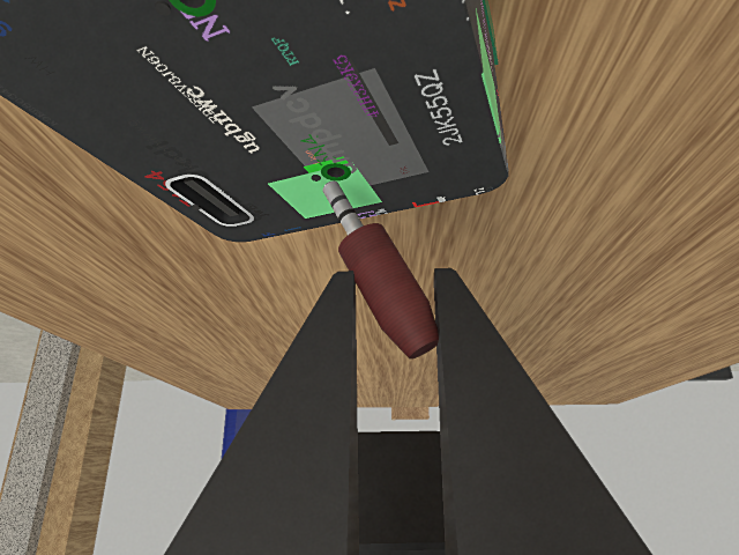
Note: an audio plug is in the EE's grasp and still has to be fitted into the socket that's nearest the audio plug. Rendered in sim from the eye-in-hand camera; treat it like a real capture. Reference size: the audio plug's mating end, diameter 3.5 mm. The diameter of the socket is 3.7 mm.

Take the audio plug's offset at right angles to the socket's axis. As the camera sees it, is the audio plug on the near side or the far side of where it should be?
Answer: the near side
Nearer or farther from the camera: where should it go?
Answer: farther
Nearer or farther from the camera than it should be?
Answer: nearer
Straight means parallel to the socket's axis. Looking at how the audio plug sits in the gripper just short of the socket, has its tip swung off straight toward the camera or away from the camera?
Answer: Its tip has swung 4.8° away from the camera.
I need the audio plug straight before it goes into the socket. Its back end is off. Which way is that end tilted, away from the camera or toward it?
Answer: Toward the camera.
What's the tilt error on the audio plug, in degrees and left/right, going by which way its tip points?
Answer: 26.8° left
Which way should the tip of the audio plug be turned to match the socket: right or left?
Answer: Right
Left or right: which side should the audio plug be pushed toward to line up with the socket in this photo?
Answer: right
